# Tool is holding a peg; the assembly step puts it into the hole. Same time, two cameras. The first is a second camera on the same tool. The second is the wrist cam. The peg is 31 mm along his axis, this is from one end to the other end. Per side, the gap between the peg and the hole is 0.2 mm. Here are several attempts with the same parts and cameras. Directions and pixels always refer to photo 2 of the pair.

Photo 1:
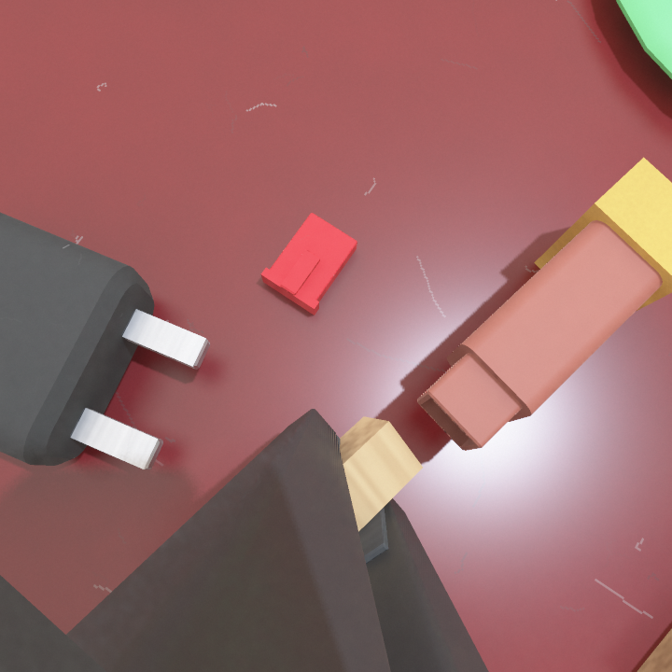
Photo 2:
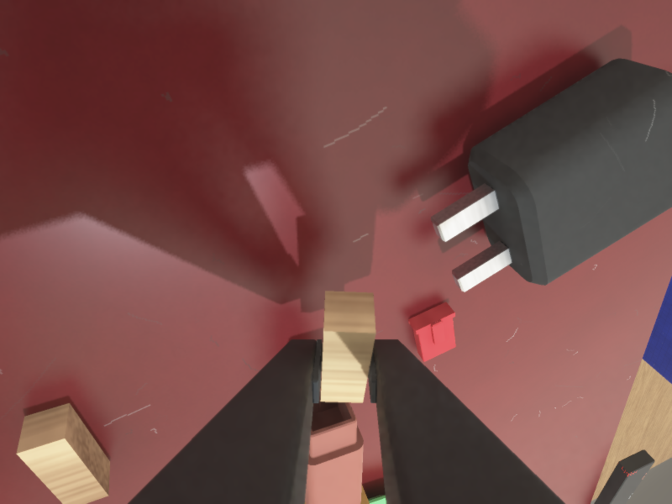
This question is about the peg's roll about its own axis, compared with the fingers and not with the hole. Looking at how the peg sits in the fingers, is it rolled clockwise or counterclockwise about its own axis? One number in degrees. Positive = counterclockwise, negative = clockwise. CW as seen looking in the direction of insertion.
0
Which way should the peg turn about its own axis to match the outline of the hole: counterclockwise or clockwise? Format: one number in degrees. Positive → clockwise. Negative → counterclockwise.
-20
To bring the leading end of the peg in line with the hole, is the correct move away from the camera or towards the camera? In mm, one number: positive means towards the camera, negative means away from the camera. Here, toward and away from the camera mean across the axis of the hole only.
0.7
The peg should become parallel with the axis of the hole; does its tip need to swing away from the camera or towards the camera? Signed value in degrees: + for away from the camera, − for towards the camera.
-8
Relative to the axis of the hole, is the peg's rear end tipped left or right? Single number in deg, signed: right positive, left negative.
3
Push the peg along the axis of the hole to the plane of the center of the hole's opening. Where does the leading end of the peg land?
(342, 405)

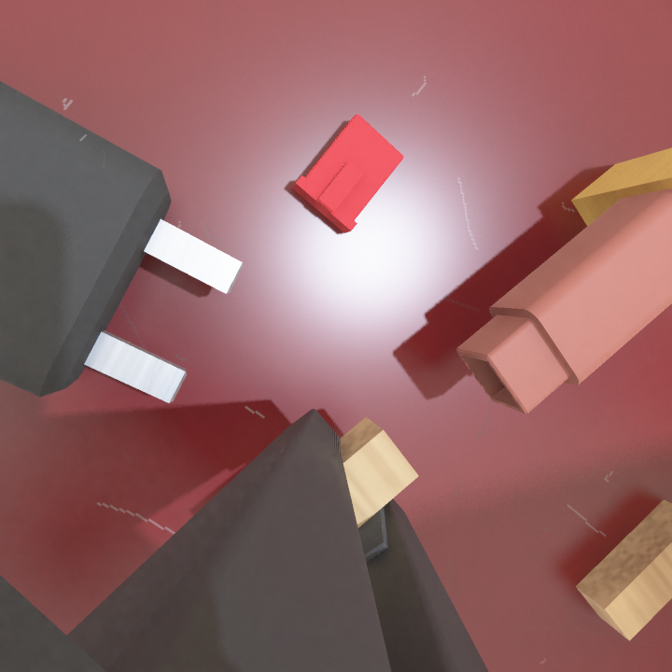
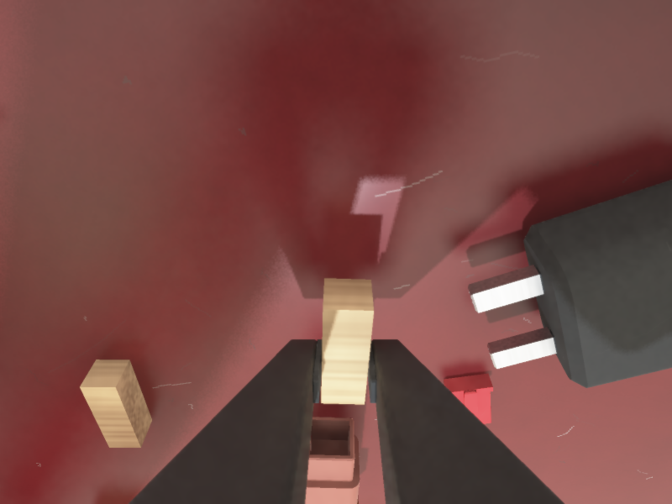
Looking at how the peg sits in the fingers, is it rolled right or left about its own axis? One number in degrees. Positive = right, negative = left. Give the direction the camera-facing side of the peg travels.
0
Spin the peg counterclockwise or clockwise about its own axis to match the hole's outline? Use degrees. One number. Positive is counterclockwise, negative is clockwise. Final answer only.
0
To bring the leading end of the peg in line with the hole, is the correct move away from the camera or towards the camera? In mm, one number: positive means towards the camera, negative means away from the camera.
0.2
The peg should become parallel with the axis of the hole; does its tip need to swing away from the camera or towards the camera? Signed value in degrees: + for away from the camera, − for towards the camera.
0
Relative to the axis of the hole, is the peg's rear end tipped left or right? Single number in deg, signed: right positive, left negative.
0
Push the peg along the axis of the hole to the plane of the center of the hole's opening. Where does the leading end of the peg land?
(339, 437)
